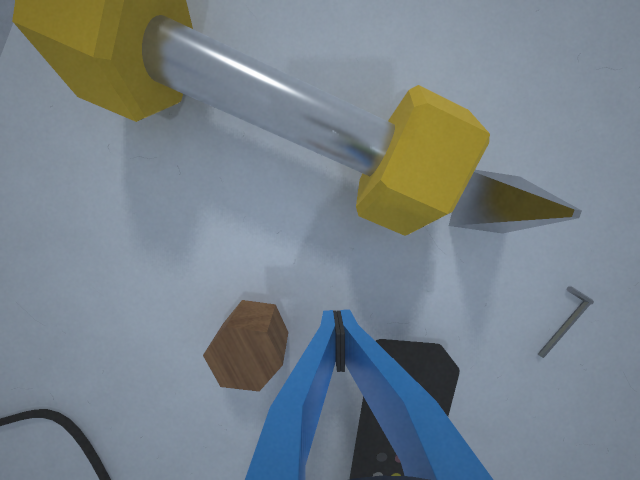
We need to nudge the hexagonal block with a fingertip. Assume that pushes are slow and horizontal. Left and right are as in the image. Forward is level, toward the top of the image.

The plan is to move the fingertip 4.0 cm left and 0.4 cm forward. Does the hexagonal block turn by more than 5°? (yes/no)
yes
